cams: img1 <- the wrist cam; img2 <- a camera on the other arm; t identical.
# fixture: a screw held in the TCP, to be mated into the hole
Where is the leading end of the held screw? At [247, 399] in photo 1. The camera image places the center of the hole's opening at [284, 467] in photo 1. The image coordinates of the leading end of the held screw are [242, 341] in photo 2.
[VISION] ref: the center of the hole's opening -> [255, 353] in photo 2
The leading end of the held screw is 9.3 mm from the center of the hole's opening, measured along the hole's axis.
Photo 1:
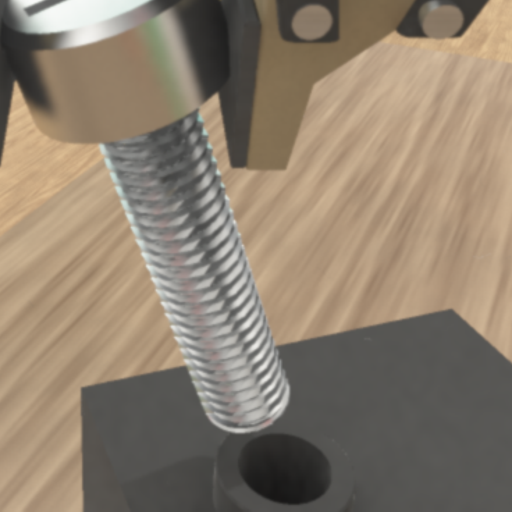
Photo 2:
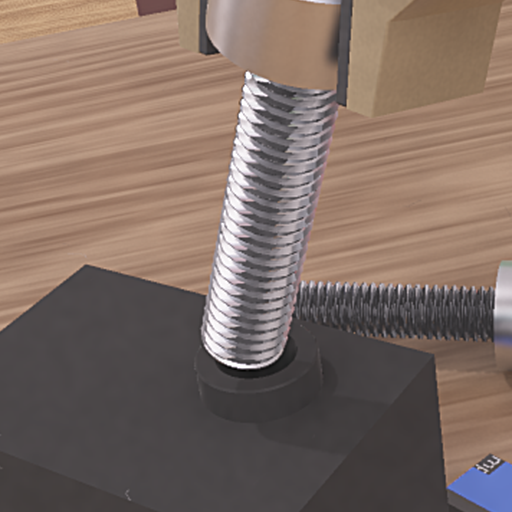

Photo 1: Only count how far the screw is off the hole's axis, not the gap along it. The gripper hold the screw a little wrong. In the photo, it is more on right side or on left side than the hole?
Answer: Left side
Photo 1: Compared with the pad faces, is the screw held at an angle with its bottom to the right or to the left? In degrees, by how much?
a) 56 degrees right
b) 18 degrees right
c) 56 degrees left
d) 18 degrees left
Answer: b
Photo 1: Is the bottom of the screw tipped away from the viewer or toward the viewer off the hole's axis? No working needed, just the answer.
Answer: away
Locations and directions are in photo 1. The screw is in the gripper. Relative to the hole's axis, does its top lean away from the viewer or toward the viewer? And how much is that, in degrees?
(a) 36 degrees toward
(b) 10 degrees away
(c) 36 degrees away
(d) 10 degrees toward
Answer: d
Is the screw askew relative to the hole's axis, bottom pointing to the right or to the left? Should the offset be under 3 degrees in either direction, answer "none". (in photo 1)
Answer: right
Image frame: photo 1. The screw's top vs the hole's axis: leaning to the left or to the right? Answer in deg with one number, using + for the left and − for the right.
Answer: 16
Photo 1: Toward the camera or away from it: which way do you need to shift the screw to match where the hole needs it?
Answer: Toward
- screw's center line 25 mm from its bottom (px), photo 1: [210, 297]
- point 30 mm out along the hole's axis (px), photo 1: [298, 325]
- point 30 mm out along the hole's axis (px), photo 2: [233, 220]
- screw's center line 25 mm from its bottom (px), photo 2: [262, 240]
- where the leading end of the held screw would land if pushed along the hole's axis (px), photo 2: [249, 381]
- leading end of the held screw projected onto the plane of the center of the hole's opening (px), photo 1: [244, 439]
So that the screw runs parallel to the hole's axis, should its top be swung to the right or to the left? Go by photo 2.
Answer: left
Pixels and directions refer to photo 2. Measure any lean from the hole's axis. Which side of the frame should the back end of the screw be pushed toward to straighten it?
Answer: Left
